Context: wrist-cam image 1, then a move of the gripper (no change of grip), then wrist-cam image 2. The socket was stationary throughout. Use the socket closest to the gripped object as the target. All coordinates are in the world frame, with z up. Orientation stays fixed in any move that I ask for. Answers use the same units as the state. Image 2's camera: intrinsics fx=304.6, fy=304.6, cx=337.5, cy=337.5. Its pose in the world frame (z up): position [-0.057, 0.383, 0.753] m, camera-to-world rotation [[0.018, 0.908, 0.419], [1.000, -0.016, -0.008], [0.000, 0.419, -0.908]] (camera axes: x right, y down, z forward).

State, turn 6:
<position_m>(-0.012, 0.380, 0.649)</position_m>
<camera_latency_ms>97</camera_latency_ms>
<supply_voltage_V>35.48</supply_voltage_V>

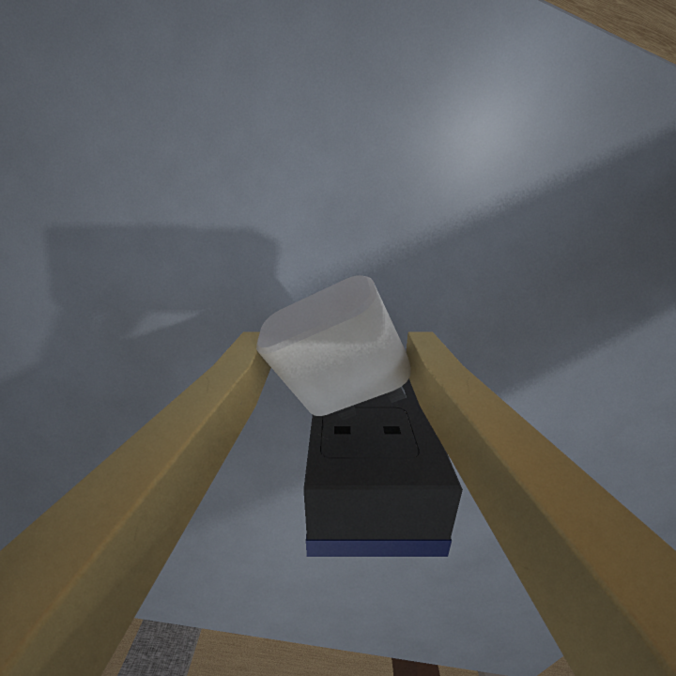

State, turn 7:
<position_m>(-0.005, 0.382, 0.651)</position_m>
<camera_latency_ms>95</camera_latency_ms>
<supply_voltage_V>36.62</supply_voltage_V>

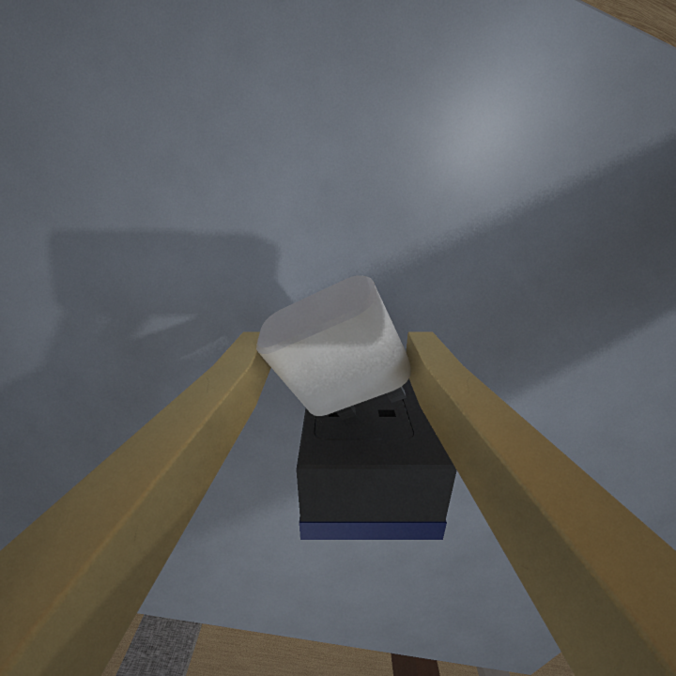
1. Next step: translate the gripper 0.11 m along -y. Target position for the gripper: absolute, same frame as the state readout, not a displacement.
(-0.005, 0.272, 0.651)
